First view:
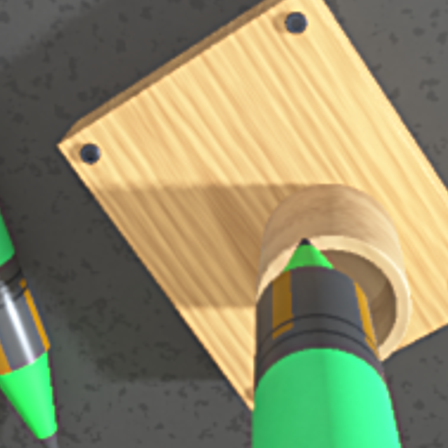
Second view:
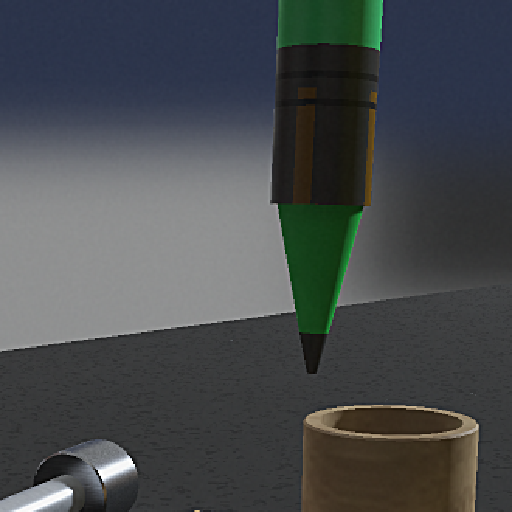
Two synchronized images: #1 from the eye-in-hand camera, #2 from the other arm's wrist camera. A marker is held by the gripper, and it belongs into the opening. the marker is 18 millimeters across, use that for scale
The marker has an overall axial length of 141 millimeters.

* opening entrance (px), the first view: x=332, y=307
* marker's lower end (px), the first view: x=305, y=242
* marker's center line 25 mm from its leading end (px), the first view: x=310, y=302
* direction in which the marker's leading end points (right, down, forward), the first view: [0.07, -0.27, 0.96]
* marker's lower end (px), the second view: x=311, y=373
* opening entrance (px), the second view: x=390, y=420
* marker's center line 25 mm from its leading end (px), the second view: x=318, y=236
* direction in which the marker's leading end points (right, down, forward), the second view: [-0.03, 0.98, 0.20]
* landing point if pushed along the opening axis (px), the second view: x=311, y=408
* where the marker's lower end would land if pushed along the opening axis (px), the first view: x=305, y=228
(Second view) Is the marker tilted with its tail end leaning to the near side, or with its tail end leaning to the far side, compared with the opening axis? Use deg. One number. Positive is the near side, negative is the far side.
-2
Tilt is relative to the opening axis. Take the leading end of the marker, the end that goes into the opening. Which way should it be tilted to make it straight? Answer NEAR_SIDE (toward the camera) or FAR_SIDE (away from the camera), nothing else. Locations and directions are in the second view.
FAR_SIDE
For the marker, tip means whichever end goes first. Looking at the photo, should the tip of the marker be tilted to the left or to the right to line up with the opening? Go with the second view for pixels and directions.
To the right.
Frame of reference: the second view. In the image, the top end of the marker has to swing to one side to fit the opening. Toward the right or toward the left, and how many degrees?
Toward the left, 2°
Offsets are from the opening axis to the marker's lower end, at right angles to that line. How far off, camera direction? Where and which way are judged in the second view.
10.2 mm too far from the camera.
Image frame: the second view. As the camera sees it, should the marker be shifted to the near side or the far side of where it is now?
the near side
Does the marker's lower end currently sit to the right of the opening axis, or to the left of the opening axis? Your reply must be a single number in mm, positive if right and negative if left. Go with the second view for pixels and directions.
-14.3
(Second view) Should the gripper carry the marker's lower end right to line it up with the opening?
yes
